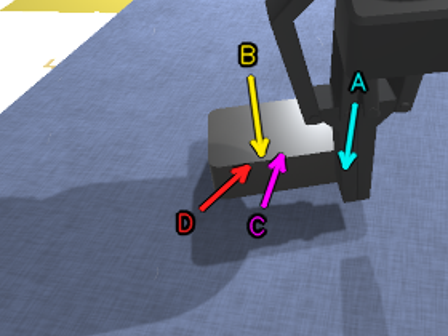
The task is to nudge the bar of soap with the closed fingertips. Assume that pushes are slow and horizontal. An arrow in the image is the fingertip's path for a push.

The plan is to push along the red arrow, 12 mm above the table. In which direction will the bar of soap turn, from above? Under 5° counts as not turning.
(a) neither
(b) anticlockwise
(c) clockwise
c
